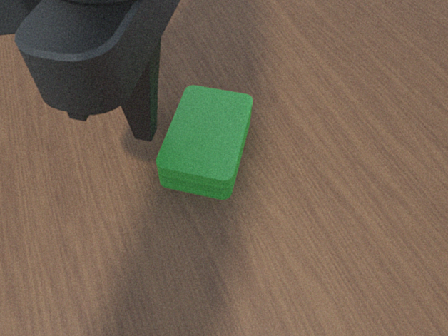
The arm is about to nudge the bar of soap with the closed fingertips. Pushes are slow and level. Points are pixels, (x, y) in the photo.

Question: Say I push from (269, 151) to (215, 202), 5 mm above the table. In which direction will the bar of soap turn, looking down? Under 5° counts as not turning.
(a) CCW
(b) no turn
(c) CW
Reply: c
